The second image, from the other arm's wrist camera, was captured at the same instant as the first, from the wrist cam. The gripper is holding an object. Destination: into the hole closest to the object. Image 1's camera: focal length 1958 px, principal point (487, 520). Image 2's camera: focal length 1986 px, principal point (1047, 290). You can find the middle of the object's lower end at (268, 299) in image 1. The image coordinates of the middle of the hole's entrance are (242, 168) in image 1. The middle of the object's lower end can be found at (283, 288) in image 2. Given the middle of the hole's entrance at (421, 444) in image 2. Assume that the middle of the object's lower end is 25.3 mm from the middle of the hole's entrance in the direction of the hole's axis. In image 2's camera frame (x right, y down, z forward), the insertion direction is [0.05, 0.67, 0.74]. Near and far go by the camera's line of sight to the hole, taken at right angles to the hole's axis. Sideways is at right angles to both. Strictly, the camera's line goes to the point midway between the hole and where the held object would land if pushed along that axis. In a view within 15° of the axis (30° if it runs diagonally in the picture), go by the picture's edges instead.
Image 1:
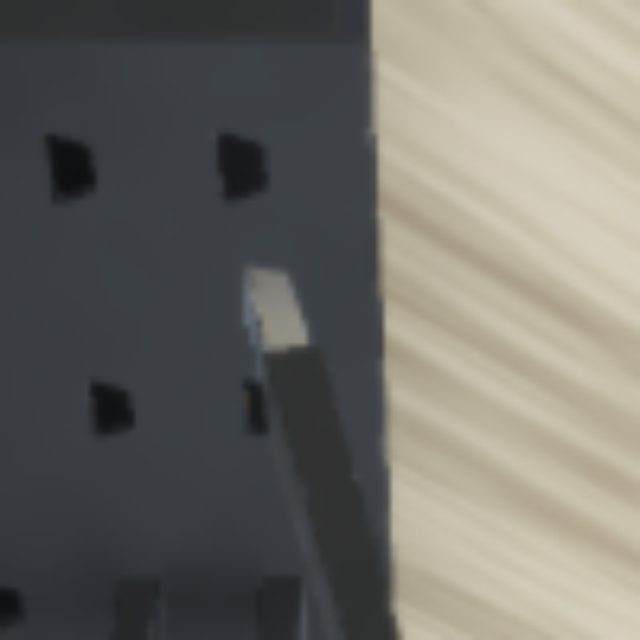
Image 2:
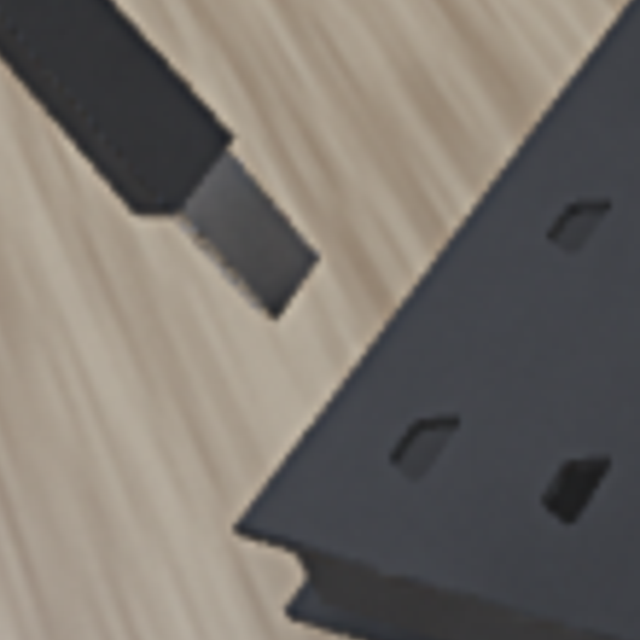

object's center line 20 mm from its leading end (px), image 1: (305, 428)
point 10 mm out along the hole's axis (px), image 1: (235, 227)
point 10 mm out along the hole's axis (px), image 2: (391, 381)
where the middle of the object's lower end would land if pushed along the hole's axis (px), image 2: (369, 457)
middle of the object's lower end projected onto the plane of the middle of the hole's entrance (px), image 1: (282, 141)
